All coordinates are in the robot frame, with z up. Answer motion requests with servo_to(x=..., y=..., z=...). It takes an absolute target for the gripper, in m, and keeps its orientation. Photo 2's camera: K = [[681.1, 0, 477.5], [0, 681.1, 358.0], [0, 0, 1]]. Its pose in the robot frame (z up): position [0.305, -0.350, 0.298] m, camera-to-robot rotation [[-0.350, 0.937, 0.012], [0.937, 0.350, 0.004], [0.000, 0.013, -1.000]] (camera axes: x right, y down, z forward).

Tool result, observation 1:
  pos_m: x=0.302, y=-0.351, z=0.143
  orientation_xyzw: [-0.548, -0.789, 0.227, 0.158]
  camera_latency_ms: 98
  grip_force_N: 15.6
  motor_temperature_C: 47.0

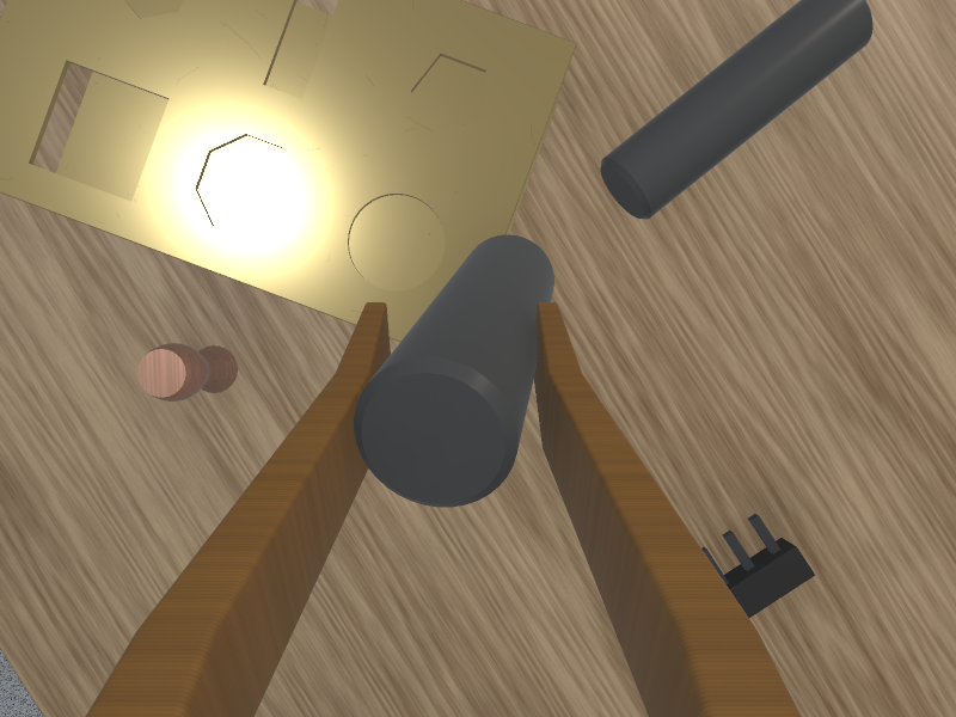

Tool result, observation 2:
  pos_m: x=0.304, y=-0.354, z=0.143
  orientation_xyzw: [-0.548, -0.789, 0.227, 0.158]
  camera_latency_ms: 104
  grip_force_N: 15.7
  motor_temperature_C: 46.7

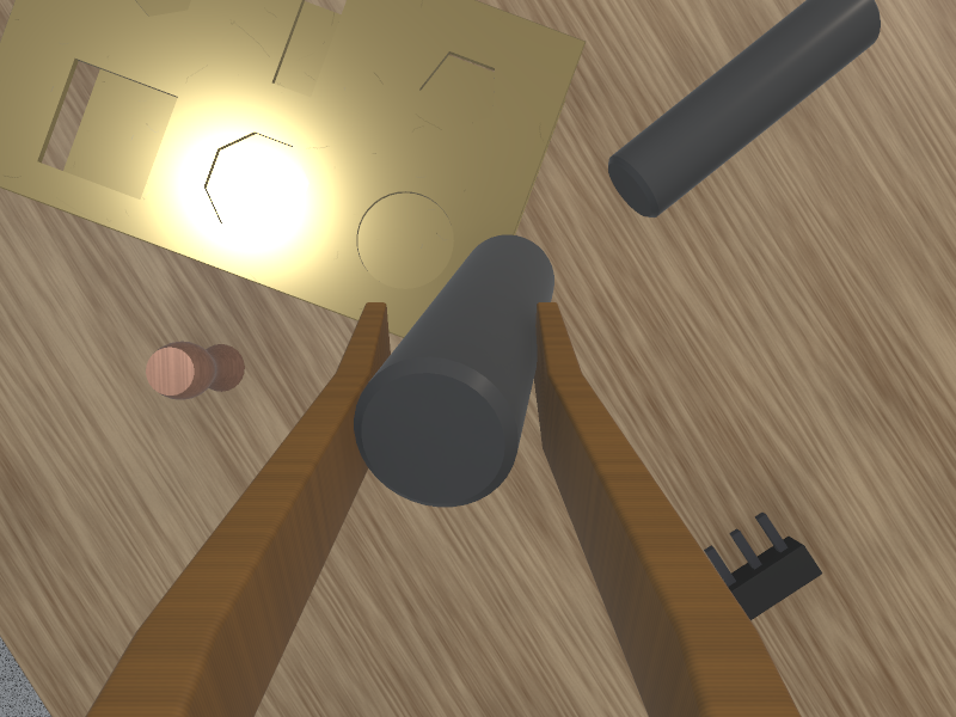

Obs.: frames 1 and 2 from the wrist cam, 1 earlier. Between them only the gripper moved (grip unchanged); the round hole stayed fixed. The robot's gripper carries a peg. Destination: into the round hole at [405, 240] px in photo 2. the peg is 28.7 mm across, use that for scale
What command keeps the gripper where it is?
servo_to(x=0.304, y=-0.354, z=0.143)
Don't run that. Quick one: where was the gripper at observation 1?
x=0.302, y=-0.351, z=0.143
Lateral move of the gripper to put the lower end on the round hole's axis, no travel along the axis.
servo_to(x=0.303, y=-0.390, z=0.143)
